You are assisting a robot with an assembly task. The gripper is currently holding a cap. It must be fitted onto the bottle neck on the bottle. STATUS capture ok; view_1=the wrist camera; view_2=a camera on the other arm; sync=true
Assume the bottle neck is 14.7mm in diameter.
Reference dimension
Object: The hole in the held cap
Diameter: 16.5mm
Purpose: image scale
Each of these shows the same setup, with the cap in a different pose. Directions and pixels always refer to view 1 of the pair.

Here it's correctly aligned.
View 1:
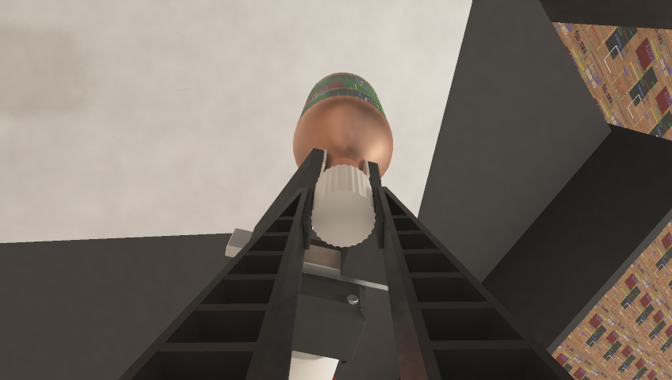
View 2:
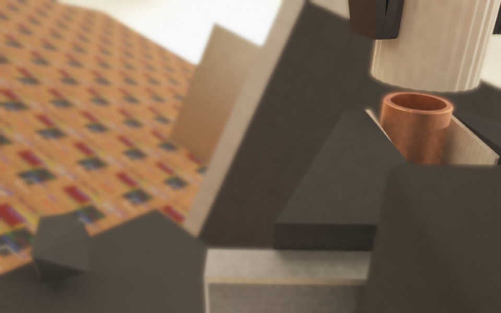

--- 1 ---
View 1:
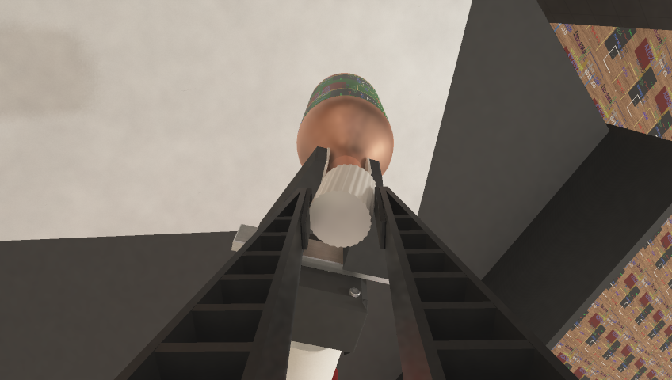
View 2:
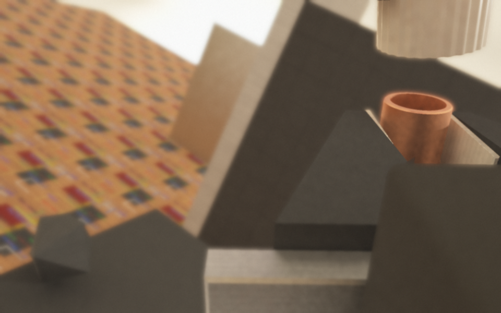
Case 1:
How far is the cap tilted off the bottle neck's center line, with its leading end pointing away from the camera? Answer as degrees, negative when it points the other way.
-1

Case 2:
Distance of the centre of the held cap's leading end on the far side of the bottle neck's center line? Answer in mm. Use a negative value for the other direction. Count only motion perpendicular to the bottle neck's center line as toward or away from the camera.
-2

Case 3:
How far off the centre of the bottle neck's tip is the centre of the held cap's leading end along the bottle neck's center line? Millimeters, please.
13 mm

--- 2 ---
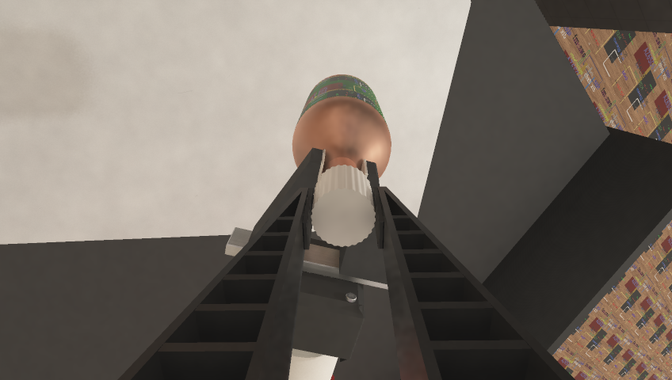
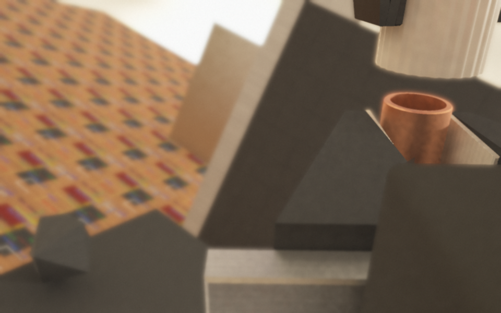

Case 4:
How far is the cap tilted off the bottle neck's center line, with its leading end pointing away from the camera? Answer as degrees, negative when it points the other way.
+1

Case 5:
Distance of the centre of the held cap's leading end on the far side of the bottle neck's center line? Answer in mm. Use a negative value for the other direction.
0

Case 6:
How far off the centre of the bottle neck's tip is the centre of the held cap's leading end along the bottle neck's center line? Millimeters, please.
8 mm

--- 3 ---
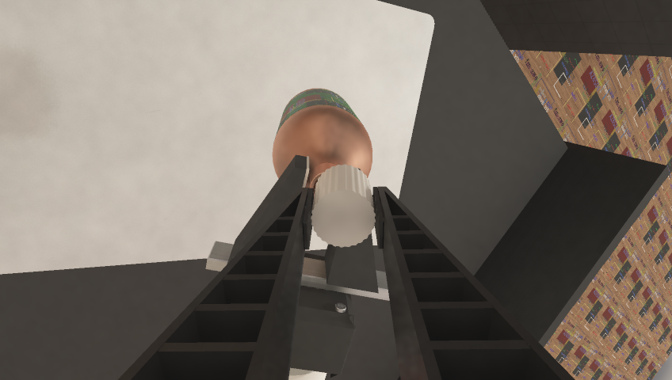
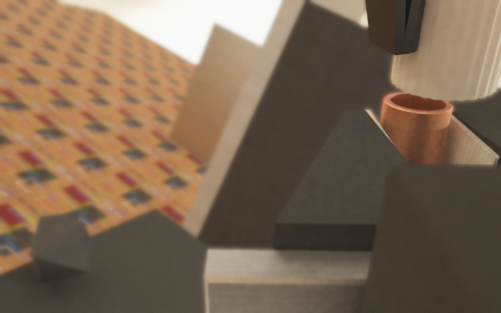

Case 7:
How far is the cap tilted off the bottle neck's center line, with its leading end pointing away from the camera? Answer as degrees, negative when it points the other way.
-3

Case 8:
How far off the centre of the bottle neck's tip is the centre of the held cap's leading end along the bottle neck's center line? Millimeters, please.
4 mm
